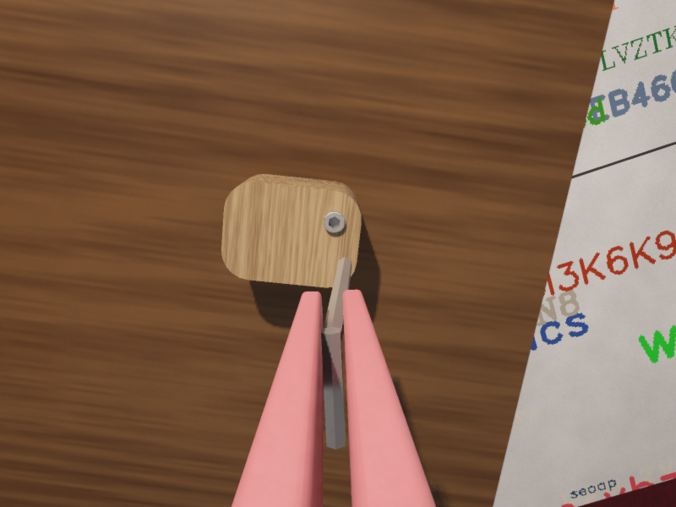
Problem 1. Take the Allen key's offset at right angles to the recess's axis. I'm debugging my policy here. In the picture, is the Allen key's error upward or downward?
Downward
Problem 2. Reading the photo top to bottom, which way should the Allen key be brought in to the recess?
Toward the top
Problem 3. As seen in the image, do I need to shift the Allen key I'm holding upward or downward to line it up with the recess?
upward
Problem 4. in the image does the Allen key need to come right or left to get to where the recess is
left
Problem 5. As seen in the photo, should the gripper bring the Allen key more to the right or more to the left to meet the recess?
It should bring it more to the left.
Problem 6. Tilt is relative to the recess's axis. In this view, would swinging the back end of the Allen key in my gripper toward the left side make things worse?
Yes
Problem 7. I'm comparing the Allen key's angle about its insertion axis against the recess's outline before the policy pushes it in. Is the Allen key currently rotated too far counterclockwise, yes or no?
Yes.
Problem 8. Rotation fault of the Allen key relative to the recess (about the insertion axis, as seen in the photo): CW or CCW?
CCW
